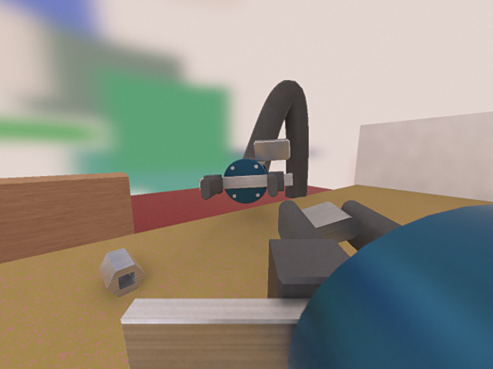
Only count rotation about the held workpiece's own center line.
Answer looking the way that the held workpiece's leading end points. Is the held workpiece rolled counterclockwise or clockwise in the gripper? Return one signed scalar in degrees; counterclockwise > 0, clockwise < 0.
19.4

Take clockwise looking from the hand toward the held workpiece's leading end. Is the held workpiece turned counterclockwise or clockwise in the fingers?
counterclockwise

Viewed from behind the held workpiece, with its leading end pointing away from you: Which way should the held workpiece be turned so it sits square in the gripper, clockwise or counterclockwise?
clockwise

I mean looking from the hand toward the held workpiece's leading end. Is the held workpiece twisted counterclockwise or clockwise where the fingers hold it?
counterclockwise
